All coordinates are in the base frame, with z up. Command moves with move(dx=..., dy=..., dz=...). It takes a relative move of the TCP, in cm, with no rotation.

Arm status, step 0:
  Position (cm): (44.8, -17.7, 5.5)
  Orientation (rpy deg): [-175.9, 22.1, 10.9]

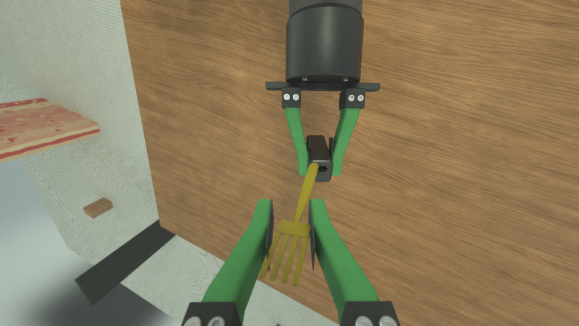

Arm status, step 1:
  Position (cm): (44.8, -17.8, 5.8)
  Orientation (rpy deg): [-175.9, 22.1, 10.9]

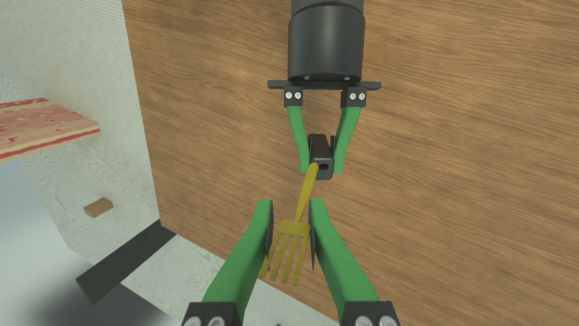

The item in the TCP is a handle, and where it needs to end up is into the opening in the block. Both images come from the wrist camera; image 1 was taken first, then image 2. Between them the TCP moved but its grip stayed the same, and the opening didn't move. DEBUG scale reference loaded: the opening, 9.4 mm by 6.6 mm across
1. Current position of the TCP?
(44.8, -17.8, 5.8)
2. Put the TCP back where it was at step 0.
move(dx=0.0, dy=0.1, dz=-0.3)
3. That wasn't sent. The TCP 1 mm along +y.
move(dx=0.0, dy=0.1, dz=0.0)
